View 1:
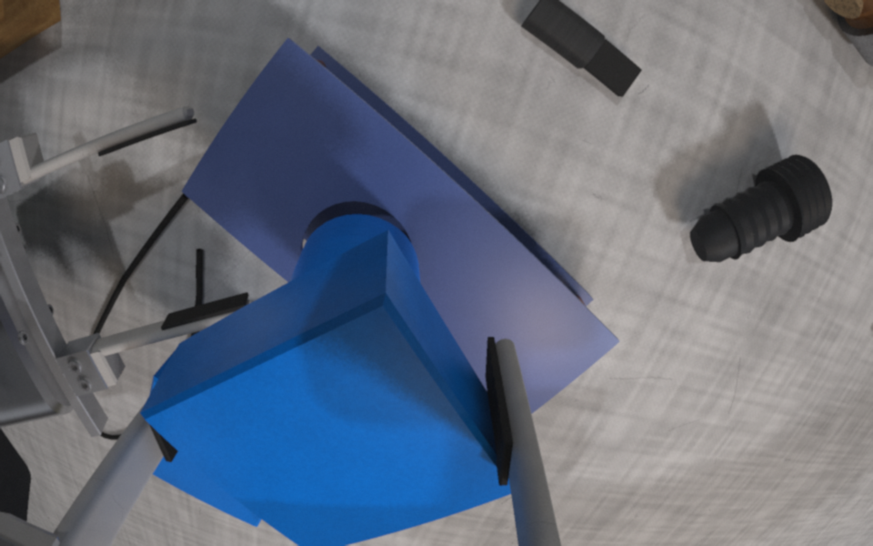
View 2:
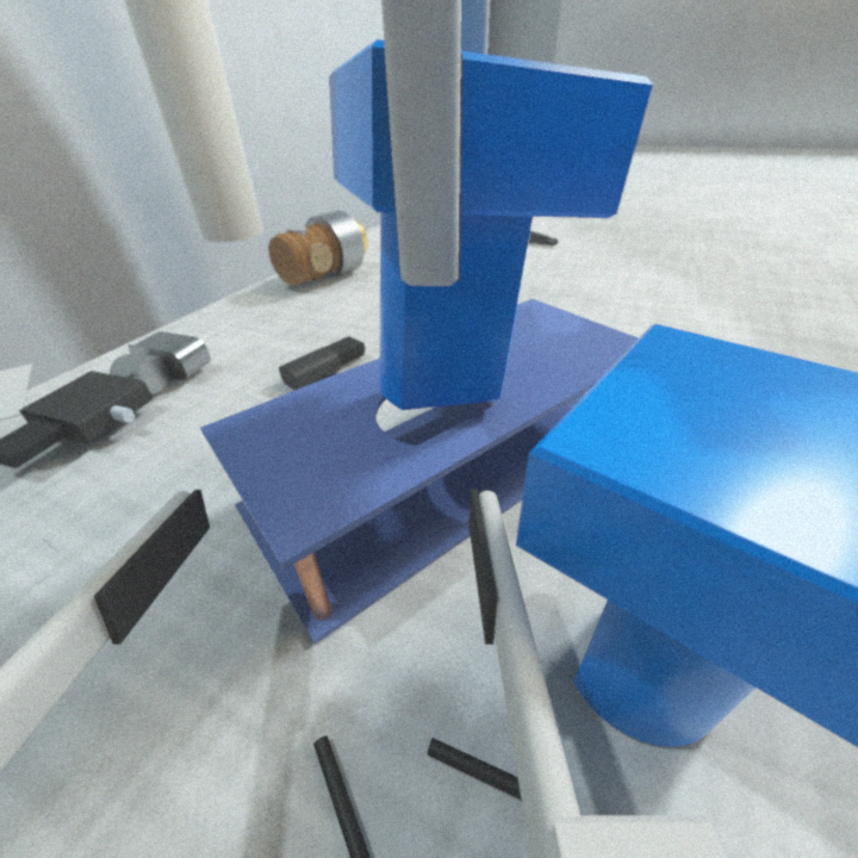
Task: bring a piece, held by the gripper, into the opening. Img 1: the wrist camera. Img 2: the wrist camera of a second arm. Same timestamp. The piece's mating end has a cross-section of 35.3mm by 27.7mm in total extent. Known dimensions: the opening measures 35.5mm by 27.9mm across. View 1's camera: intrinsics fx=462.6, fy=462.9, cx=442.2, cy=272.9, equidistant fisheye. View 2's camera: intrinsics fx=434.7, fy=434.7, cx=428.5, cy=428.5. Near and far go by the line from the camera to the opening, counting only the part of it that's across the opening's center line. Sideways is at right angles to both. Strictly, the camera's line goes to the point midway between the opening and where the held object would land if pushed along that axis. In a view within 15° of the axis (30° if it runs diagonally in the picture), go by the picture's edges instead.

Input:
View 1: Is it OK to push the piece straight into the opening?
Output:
No. Swing the piece's tail end 7° left, pivoting on its leading end. Roll it 21° counterclockwise, as seen from its tail end. Shift the piece 2.2 mm left. Then push it straight in.
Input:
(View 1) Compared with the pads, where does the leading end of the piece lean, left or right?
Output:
Left
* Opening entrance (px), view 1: (356, 257)
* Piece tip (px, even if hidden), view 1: (359, 269)
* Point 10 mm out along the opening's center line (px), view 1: (350, 270)
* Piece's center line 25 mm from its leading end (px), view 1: (352, 315)
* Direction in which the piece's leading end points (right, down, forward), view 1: [-0.09, -0.47, 0.88]
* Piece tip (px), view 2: (440, 389)
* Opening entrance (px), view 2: (434, 408)
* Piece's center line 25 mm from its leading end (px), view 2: (447, 305)
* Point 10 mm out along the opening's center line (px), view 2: (434, 380)
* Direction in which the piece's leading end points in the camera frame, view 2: [-0.07, 0.83, 0.56]
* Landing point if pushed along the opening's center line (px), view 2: (440, 405)
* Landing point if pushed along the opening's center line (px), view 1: (362, 262)
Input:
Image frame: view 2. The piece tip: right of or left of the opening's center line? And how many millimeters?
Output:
1.7 mm right
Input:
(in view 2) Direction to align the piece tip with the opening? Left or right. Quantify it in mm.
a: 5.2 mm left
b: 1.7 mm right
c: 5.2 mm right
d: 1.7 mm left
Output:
d
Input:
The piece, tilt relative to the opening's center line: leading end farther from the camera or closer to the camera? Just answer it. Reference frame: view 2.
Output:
Closer
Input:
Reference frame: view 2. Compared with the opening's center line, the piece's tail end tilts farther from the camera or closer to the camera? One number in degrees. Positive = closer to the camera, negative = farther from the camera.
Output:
-4
